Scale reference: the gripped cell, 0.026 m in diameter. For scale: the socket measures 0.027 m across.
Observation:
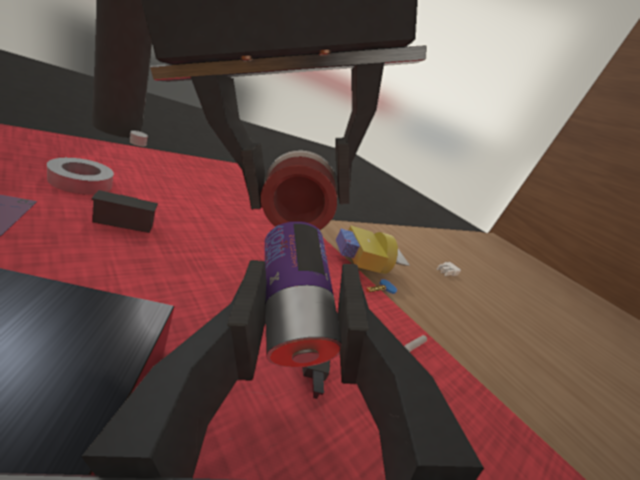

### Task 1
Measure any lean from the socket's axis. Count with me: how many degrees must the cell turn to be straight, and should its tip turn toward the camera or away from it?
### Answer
17 degrees, away from the camera.
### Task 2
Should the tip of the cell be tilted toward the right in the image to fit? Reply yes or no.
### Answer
yes
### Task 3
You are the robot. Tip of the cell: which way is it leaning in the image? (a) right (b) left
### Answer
b
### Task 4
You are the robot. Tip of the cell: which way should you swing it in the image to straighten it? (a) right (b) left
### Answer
a
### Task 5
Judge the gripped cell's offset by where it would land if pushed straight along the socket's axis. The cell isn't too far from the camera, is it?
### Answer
Yes, it is.
